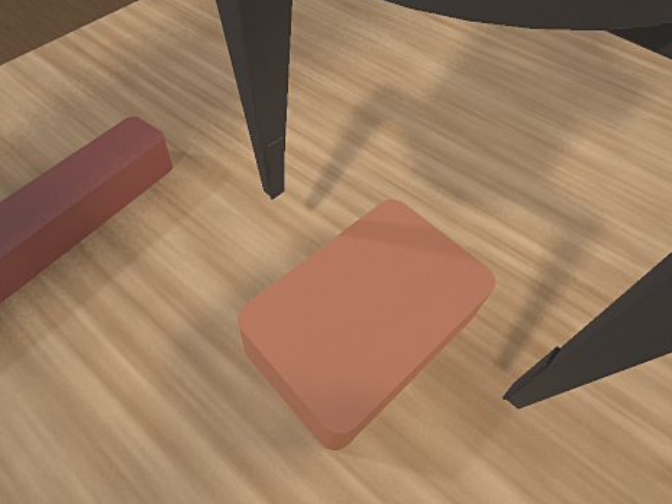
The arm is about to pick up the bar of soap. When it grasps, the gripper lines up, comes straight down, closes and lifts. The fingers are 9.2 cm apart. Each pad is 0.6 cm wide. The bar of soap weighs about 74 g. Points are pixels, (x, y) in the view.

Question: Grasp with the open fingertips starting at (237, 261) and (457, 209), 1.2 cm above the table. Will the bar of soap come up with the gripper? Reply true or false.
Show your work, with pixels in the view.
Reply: Way in: clear.
The fingers overlap it by 1.1 cm from their tips.
They meet a corner or a slope.
That's too steep for friction to hold.
Answer: false
